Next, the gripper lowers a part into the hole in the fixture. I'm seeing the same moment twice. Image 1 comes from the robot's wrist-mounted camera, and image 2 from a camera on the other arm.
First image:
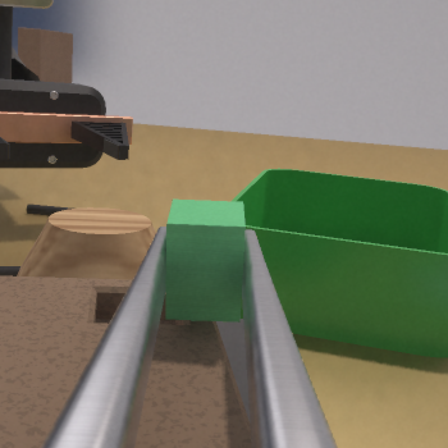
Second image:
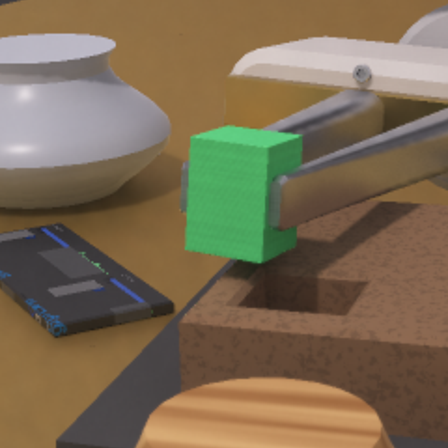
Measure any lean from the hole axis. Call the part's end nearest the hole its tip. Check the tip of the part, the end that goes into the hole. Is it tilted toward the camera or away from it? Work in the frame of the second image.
Toward the camera

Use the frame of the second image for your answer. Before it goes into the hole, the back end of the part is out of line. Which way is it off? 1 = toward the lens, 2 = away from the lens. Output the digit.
2

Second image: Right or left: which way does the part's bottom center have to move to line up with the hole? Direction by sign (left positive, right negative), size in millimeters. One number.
-11.7

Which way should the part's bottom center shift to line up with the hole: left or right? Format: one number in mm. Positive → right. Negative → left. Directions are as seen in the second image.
11.7

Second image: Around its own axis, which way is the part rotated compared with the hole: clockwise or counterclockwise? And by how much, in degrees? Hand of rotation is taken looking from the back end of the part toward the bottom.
8.2° clockwise

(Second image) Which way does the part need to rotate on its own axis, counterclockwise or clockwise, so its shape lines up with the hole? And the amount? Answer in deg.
8.2° counterclockwise

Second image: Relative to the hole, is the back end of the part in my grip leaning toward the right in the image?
Yes

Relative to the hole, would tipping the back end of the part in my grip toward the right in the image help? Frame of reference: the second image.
No

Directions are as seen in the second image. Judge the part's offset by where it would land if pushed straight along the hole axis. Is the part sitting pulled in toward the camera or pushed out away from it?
Pushed out away from the camera, 12.8 mm.

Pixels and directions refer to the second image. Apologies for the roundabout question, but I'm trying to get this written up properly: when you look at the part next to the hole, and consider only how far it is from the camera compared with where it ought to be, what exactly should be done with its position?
Move it closer to the camera
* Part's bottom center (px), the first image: (203,303)
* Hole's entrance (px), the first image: (138,304)
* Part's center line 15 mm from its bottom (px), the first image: (205,244)
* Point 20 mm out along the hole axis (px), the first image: (142,226)
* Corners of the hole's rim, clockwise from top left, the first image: (97,287), (177,290), (184,322), (93,320)
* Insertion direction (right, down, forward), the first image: [-0.08, 0.96, 0.26]
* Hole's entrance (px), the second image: (302,289)
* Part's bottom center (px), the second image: (241,248)
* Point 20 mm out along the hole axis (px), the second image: (300,188)
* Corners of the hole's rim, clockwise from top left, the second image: (265,267), (368,275), (343,313), (233,303)
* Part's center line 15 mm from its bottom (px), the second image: (245,174)
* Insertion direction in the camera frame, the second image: [0.04, 0.97, 0.25]
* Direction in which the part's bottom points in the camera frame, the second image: [-0.04, 0.98, 0.19]
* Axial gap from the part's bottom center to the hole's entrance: 4.3 mm
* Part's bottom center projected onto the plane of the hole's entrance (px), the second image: (241,268)
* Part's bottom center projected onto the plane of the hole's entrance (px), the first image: (202,320)

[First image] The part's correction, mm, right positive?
-15.6 mm

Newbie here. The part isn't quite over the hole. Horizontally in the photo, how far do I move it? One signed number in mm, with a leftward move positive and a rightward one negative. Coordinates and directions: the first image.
+15.6 mm
